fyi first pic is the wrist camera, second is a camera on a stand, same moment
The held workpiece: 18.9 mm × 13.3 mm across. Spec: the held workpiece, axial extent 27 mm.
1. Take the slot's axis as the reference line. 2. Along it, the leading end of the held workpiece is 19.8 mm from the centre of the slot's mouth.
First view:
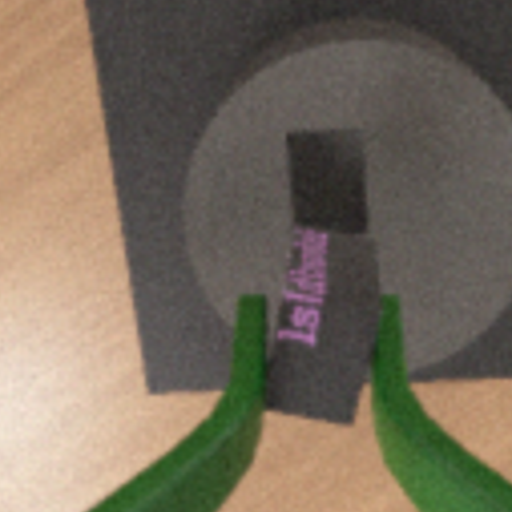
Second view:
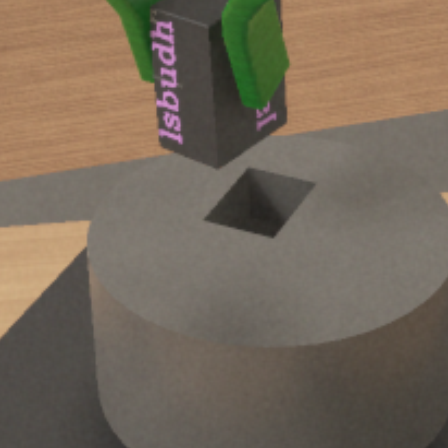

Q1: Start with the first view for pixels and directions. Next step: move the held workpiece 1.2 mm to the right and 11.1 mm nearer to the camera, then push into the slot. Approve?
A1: No. Twist the held workpiece 14° anticlockwise, as seen from its back end. Then make that move, and push it straight in.
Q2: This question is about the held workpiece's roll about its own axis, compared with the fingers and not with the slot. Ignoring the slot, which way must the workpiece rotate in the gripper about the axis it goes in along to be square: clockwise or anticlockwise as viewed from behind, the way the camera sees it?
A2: anticlockwise
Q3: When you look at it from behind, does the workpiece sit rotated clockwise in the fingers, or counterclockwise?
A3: clockwise
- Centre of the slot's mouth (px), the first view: (328, 183)
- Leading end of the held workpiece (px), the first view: (324, 282)
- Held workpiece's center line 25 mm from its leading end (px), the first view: (320, 354)
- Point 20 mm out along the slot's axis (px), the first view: (329, 220)
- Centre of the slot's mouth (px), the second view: (260, 201)
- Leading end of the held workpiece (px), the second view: (224, 136)
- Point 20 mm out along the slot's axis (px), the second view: (257, 107)
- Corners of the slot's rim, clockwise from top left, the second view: (248, 167), (317, 183), (273, 238), (202, 220)
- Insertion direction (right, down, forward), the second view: [0.06, 0.89, 0.44]
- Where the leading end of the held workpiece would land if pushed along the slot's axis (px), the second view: (227, 230)
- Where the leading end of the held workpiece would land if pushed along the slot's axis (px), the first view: (323, 240)
